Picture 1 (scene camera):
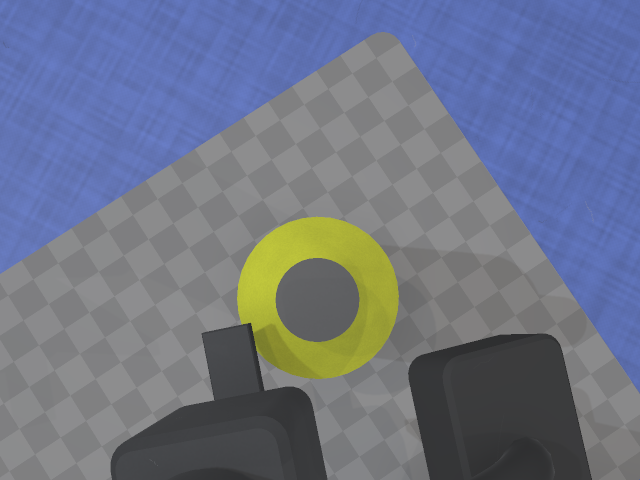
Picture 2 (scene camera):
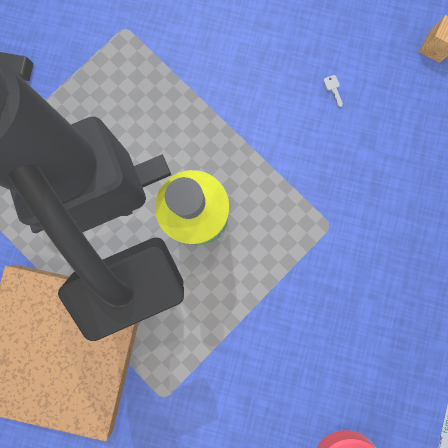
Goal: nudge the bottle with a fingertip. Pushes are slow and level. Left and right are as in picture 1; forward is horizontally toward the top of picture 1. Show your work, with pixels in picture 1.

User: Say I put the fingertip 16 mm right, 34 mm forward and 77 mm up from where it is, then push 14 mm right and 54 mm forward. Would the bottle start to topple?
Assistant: Center of mass: (318, 295)
Path: (325, 395) to (362, 246)
The push is 171 mm up, and the edge of the base is 34 mm past the center of mass.
Tipping takes table friction over about 0.2, and most tables have more.
Answer: Yes
